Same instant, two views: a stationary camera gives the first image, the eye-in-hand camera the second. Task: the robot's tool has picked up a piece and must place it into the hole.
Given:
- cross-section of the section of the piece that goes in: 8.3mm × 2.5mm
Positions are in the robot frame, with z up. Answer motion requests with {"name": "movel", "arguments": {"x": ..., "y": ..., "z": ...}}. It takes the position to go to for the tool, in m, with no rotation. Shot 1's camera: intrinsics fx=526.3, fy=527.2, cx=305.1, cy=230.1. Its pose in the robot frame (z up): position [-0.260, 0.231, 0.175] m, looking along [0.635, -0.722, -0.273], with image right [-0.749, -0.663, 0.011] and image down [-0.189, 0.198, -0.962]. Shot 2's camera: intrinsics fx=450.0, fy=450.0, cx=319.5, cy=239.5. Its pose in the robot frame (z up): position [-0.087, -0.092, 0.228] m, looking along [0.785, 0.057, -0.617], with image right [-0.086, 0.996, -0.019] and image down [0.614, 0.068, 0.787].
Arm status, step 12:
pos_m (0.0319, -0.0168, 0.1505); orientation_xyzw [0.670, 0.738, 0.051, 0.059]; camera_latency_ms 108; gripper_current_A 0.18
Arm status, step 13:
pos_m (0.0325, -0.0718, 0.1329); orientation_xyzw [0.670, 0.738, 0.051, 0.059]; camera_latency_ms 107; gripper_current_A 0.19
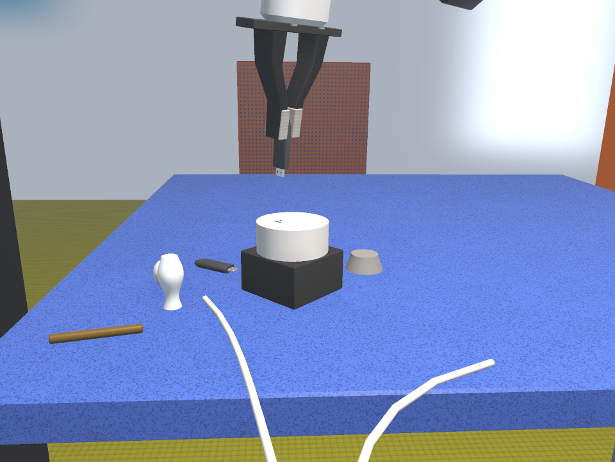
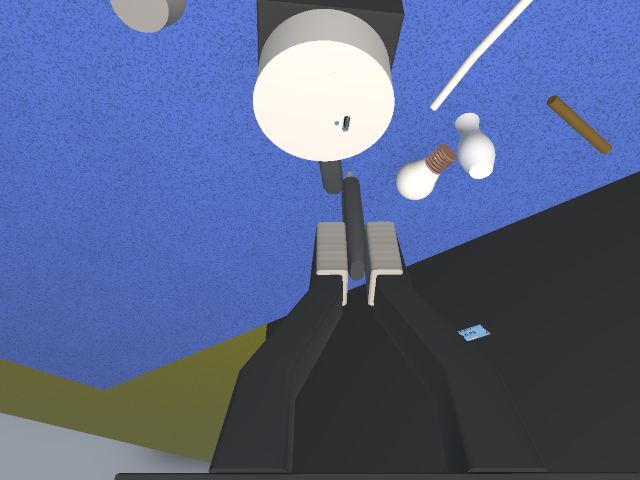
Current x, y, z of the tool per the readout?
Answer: (0.0325, -0.0718, 0.1329)

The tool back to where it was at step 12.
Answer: {"name": "movel", "arguments": {"x": 0.0319, "y": -0.0168, "z": 0.1505}}

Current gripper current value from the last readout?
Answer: 0.19 A

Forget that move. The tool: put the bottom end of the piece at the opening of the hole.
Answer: {"name": "movel", "arguments": {"x": 0.0357, "y": -0.0719, "z": 0.0940}}
